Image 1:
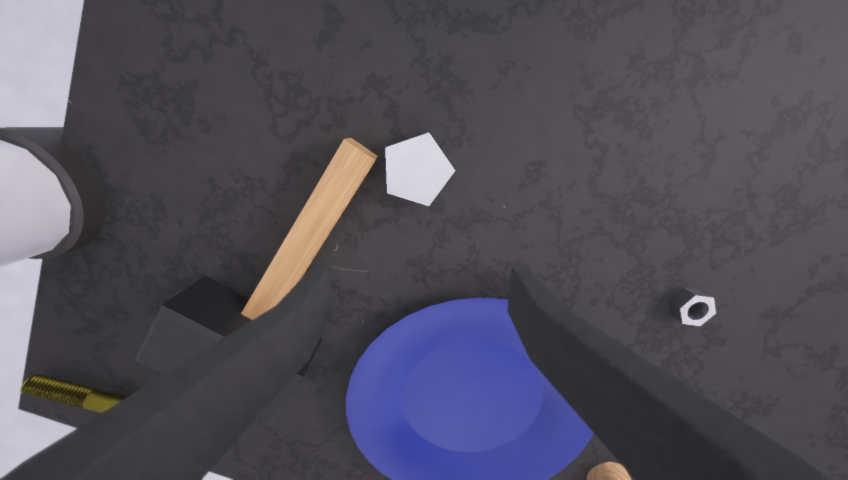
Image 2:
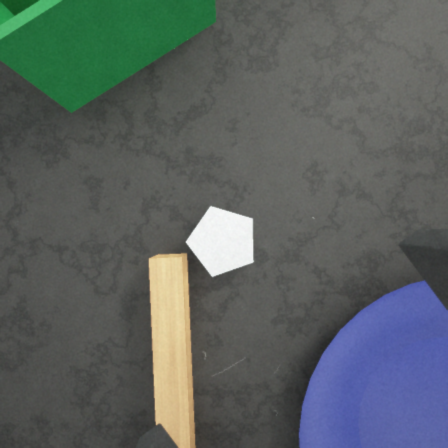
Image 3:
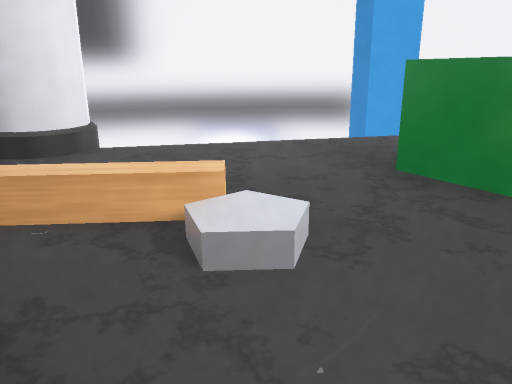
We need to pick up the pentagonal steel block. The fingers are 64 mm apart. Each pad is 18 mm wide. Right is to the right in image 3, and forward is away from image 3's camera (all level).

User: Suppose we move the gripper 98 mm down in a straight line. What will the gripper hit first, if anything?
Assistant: Nothing
